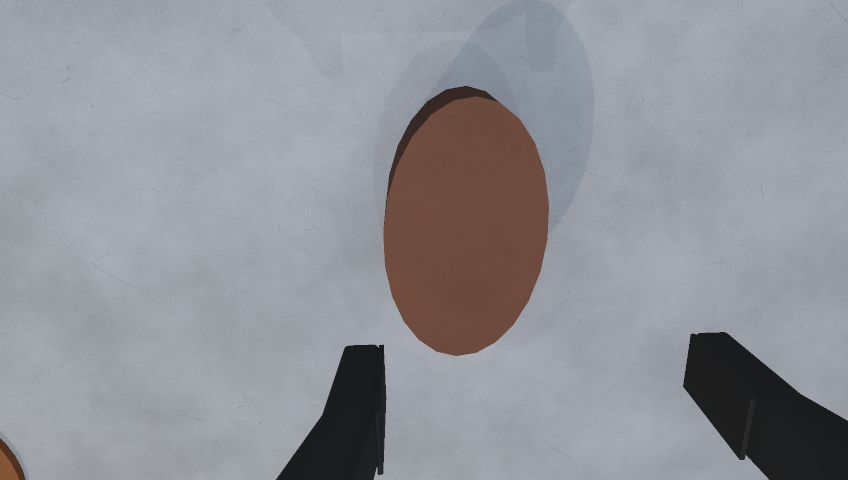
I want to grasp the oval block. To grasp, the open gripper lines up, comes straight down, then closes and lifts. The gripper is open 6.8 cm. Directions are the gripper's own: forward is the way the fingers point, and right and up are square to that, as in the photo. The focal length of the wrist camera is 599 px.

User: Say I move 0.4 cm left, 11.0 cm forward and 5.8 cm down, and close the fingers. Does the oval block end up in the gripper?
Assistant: No.

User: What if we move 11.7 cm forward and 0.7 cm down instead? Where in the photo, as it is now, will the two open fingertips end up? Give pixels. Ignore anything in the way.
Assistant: [393, 229] and [558, 224]

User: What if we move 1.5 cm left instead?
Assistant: [315, 373] and [618, 362]

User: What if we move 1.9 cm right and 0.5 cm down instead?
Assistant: [469, 388] and [764, 377]

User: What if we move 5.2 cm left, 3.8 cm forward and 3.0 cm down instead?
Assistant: [219, 393] and [447, 385]
